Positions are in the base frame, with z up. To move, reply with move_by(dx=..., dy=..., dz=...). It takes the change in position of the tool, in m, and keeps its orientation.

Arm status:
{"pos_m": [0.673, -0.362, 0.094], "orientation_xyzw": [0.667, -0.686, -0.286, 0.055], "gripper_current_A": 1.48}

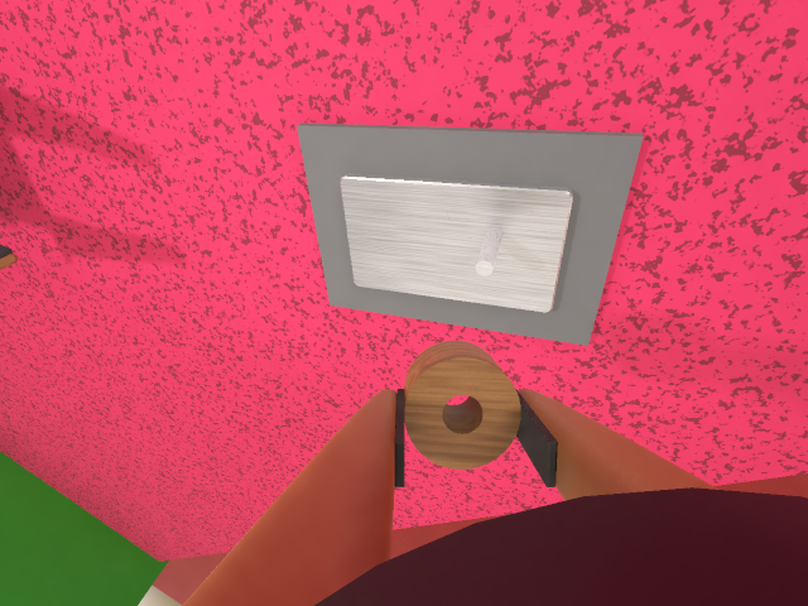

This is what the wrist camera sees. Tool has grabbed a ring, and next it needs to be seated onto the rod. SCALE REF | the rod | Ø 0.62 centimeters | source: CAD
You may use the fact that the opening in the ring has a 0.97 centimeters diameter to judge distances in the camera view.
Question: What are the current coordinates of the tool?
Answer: [0.673, -0.362, 0.094]
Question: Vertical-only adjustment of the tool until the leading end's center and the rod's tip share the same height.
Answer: move_by(dx=0.000, dy=0.000, dz=-0.050)
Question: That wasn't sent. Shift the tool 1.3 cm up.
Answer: move_by(dx=0.000, dy=0.000, dz=0.013)
